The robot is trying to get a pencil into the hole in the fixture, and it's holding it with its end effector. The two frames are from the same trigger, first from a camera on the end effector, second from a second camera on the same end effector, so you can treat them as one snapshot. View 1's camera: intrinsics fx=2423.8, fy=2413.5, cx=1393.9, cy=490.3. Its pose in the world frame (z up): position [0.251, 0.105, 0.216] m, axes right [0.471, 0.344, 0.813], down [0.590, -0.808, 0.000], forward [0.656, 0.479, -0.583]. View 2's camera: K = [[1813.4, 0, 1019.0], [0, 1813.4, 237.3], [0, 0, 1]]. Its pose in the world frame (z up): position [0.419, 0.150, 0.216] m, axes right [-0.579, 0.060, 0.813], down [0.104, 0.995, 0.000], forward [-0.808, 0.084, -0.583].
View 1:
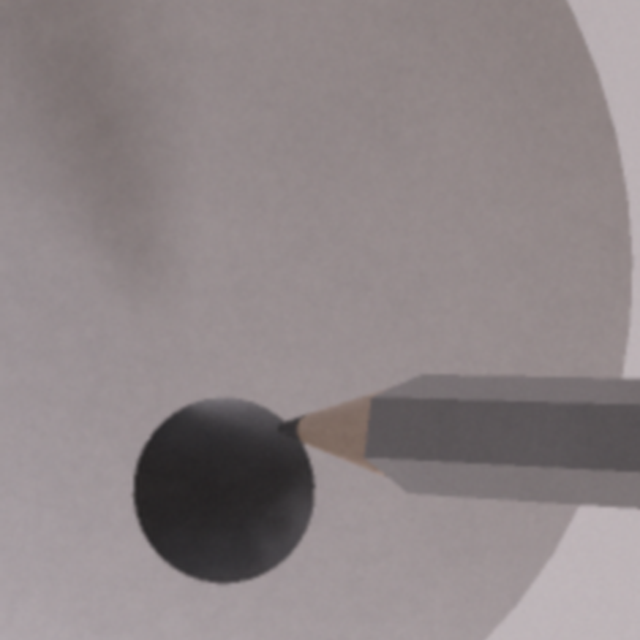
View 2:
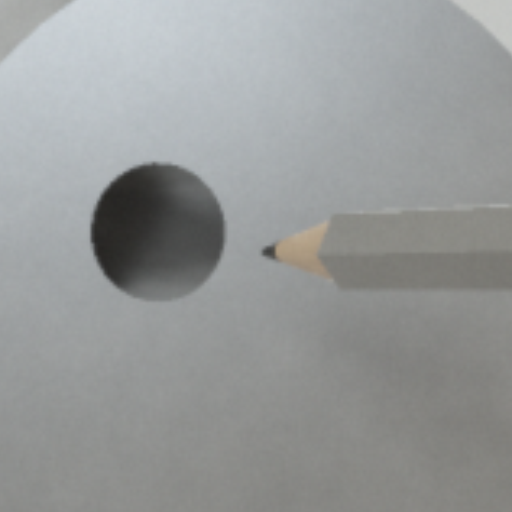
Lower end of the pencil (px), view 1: [282, 428]
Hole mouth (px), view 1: [226, 490]
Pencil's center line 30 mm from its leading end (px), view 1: [558, 440]
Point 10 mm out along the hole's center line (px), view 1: [303, 490]
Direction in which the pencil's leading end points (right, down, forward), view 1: [-0.82, -0.04, 0.57]
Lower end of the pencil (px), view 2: [265, 252]
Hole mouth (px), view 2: [160, 232]
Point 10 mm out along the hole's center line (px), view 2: [217, 232]
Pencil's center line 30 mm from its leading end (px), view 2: [454, 247]
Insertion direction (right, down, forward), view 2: [-0.81, 0.00, 0.58]
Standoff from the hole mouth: 10.7 mm
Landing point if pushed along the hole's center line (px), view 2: [202, 251]
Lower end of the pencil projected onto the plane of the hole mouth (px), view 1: [199, 430]
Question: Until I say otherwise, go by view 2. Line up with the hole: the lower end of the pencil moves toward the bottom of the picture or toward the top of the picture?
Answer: Up
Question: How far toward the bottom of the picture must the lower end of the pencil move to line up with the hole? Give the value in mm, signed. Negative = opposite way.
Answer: -1.9
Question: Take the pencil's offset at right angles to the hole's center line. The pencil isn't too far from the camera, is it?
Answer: Yes, it is.
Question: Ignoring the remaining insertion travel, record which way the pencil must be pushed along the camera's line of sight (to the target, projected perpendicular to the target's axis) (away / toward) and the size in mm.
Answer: Toward, 4.3 mm
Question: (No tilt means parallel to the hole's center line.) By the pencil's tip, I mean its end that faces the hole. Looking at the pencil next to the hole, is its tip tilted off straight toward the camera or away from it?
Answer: Its tip is tilted off away from the camera.
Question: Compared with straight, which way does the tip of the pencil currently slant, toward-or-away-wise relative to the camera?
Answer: Away from the camera
